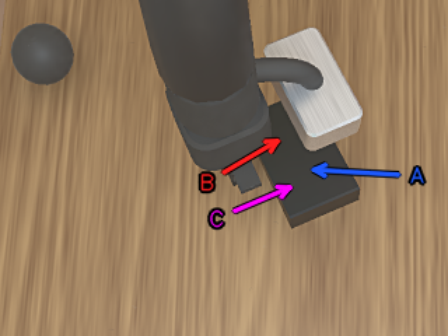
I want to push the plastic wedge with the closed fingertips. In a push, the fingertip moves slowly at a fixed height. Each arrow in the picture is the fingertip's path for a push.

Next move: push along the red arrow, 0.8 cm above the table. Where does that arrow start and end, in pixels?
From [224, 172] to [277, 140]

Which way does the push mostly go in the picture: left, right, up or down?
right

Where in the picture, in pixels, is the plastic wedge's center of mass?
[305, 169]

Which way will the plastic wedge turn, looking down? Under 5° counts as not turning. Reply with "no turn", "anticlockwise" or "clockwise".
clockwise
